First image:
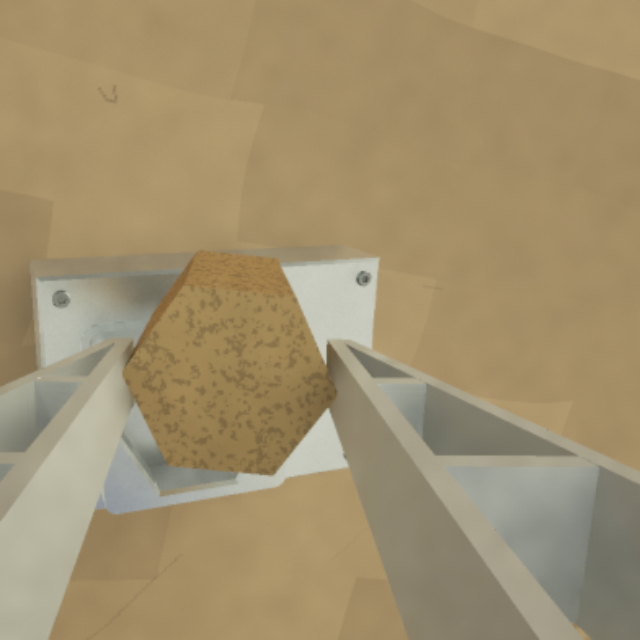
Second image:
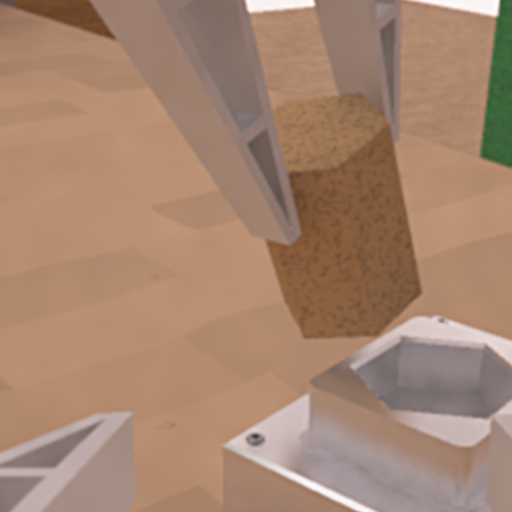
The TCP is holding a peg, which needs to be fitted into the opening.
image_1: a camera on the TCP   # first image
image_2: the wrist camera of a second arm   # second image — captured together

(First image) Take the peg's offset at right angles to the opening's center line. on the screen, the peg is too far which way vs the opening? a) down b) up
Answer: b
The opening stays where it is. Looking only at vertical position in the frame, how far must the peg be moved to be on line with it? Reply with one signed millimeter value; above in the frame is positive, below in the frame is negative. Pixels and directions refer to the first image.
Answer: -29.1 mm
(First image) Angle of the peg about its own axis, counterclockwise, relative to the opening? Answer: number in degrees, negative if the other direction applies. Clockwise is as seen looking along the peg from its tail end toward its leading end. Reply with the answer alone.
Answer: -6
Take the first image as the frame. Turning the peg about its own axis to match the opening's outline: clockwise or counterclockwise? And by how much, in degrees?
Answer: 6° counterclockwise
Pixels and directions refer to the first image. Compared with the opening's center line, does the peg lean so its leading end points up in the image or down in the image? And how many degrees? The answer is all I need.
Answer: 4° down
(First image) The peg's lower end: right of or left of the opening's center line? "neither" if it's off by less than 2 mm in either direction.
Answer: Right
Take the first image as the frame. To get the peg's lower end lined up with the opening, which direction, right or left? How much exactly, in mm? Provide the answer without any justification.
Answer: 4.7 mm left
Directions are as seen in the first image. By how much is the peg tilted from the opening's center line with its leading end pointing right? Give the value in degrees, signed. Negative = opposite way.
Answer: 20
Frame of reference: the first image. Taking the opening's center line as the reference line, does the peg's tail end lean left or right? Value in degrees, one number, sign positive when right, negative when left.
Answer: -20
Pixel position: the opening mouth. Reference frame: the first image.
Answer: (199, 424)
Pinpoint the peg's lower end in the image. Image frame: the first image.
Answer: (230, 321)
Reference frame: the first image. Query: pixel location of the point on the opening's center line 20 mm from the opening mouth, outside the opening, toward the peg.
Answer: (226, 461)
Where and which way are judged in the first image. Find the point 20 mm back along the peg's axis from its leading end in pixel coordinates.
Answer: (230, 343)
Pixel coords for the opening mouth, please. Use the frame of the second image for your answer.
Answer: (440, 374)
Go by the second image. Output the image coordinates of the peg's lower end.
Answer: (351, 296)
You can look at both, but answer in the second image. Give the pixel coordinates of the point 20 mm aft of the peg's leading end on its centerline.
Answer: (334, 229)
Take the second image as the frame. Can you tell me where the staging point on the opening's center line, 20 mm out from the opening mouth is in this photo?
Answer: (449, 295)
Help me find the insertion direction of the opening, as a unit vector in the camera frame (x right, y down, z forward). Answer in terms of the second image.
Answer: [-0.03, 0.86, 0.50]
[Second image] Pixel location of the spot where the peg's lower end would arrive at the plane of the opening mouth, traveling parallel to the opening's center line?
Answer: (349, 331)
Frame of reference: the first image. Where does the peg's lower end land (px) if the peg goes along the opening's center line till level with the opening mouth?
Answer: (217, 310)
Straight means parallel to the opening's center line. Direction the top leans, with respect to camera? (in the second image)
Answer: Toward the camera.
